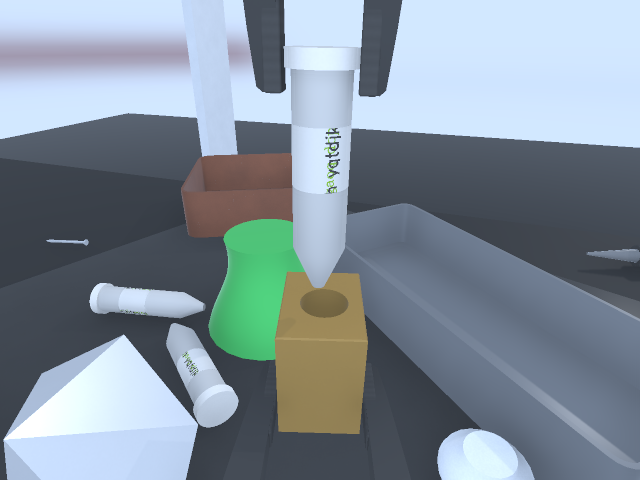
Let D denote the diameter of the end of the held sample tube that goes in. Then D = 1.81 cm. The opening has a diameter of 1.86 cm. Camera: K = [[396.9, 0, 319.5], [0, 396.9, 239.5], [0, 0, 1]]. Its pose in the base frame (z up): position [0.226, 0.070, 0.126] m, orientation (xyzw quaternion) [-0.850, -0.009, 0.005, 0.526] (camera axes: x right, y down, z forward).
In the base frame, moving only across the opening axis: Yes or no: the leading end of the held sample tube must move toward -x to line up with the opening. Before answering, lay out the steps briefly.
Move to the right ≈ 2.4 mm, along [1.00, 0.00, -0.02]
Move away from the viewer ≈ 2.2 mm, along [0.00, 1.00, 0.00]
x: 2.4 × 1.0 + 2.2 × 0.0 = 2.4 mm
=> no
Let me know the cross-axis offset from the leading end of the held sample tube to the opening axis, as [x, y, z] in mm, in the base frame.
[2.3, 2.2, 0.0]
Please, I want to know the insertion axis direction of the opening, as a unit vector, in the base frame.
[-0.02, 0.00, -1.00]
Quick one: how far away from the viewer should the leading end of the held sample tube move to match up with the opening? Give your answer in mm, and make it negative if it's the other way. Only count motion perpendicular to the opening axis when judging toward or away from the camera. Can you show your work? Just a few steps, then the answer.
Tip at x=318, y=284, opening at x=324, y=302
Gap along the axis ≈ 9.5 mm
Pushed straight in, it lands at x=317, y=305
Its miss has a component of 3.5 px toward the viewer
Scale that way ≈ 1.56 px/mm
Offset = 3.5 / 1.56 = 2.2 mm
=> 2.2
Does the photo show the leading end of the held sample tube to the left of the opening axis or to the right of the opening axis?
left
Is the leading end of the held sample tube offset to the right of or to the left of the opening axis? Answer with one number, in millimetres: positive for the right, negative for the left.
-2.4
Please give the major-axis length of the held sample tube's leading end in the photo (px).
12
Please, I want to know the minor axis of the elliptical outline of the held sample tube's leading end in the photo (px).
7
